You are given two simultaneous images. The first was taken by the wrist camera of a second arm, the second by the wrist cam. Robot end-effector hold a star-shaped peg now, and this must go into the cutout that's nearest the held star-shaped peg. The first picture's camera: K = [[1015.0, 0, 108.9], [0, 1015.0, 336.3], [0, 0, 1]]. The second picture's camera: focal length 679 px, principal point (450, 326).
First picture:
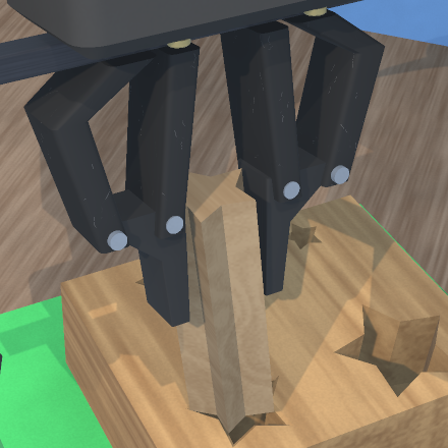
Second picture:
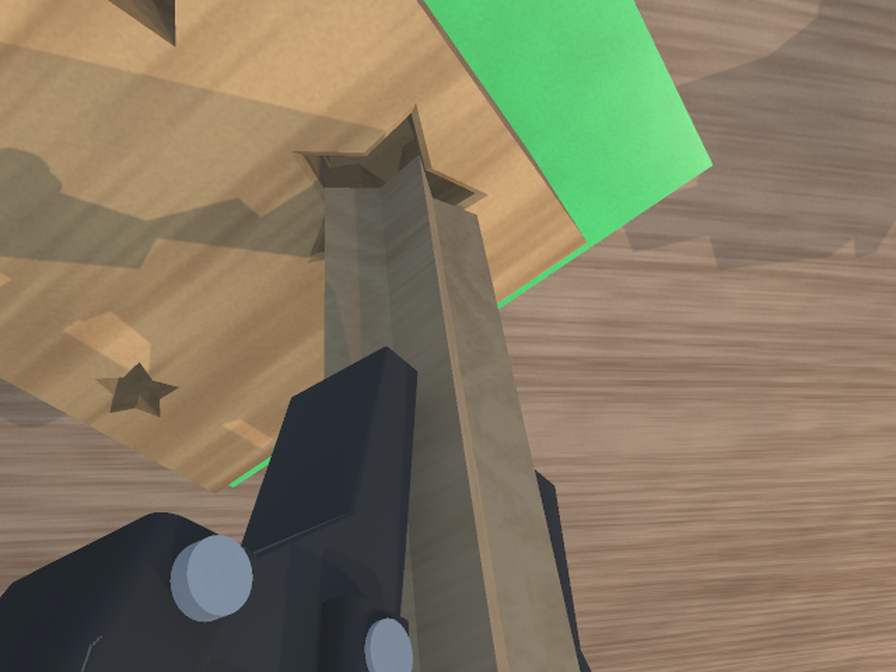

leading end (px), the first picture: (233, 401)
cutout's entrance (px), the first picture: (240, 403)
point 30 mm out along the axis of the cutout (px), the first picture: (249, 333)
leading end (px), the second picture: (397, 221)
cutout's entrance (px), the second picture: (386, 203)
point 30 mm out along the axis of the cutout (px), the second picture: (411, 316)
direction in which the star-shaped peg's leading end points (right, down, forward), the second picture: [-0.12, -0.75, 0.66]
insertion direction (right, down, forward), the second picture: [-0.18, -0.62, 0.76]
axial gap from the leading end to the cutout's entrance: 2.1 mm
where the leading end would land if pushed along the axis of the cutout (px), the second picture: (395, 214)
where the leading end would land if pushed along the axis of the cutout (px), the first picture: (232, 405)
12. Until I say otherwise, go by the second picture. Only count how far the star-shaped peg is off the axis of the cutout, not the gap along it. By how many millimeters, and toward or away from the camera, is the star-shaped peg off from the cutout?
2.5 mm away from the camera.
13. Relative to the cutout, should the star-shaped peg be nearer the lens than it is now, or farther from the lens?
Nearer
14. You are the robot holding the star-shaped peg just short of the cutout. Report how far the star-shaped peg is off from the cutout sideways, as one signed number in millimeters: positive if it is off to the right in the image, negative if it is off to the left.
+1.1 mm
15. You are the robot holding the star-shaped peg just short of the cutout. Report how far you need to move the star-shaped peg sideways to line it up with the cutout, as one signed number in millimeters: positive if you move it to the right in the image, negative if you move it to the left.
-1.1 mm
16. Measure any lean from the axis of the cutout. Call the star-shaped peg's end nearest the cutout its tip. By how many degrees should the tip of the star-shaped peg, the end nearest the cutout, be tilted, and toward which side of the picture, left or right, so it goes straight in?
4.9° to the left
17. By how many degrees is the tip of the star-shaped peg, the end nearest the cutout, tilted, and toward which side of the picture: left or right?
4.9° to the right
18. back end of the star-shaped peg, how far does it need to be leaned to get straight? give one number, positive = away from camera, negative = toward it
-9.0°
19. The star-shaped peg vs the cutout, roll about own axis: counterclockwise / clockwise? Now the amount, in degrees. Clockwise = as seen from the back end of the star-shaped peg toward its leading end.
counterclockwise, 2.2°
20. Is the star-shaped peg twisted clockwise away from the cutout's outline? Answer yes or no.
No
